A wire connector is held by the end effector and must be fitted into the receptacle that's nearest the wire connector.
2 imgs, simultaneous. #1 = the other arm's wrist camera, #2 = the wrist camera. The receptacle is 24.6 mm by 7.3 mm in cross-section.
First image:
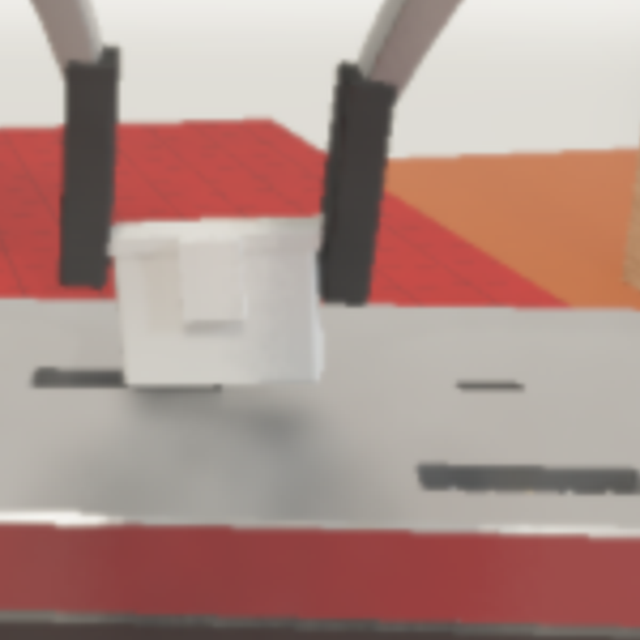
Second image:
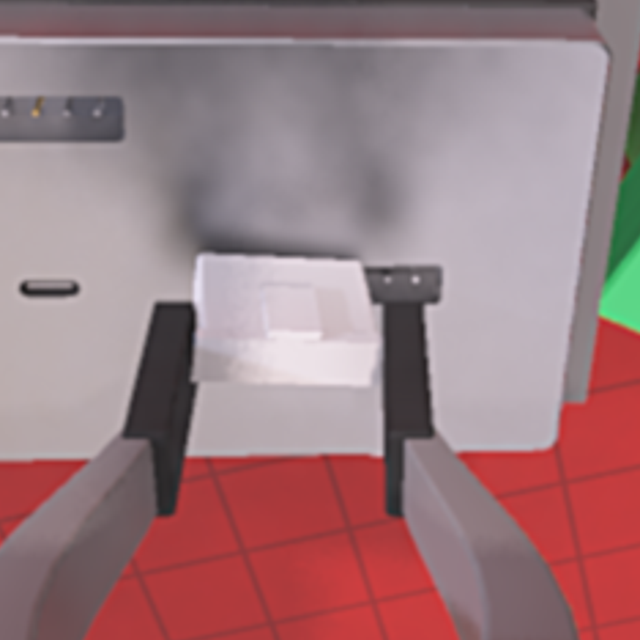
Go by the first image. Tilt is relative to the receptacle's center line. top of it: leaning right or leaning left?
left

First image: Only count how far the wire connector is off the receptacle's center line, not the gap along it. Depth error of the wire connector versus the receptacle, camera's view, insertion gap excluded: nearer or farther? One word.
nearer

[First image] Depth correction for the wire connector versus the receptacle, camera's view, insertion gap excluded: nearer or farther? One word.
farther

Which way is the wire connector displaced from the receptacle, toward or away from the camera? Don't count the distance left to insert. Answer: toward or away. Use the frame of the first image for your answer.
toward

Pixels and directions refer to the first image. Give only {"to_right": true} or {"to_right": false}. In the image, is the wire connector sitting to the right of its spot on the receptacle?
{"to_right": true}

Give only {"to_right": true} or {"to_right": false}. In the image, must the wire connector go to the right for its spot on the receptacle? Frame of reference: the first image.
{"to_right": false}

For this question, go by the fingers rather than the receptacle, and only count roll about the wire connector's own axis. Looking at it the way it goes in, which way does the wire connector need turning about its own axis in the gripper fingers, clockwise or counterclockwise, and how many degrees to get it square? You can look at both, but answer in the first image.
9° counterclockwise

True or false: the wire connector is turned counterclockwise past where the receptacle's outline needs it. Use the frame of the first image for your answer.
False
